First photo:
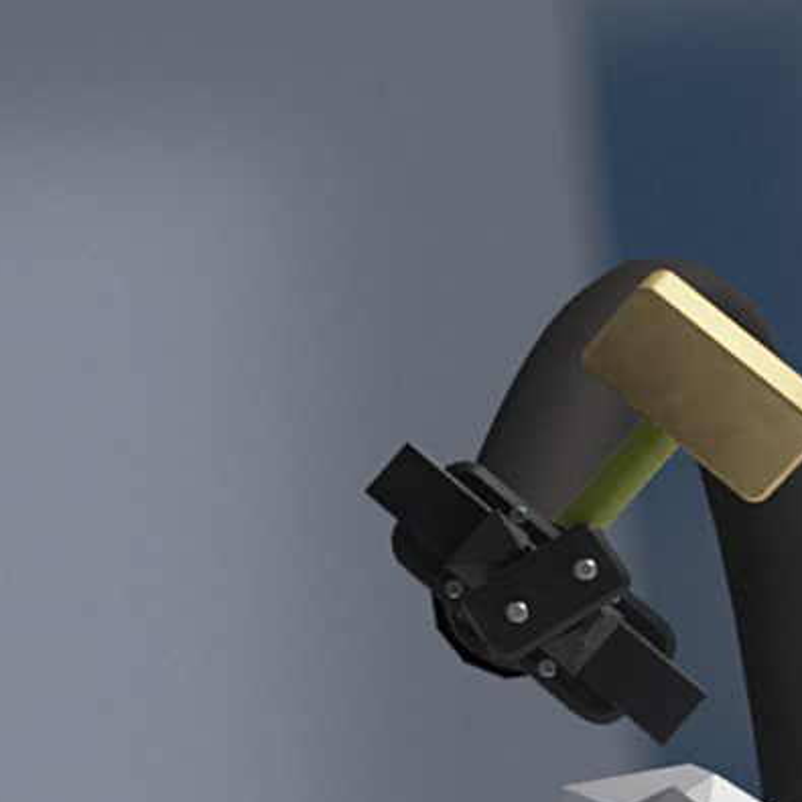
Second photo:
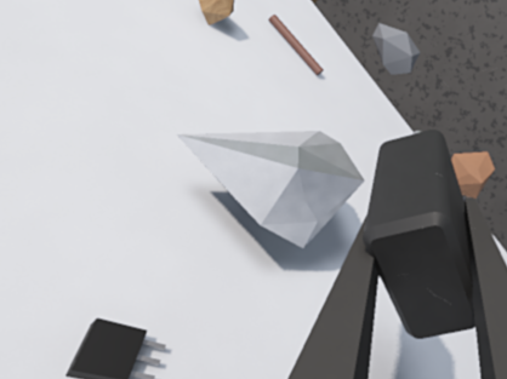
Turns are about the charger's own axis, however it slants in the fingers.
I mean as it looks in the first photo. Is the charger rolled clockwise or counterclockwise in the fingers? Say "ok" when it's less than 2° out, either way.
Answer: Clockwise
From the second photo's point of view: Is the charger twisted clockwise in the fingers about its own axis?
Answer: No
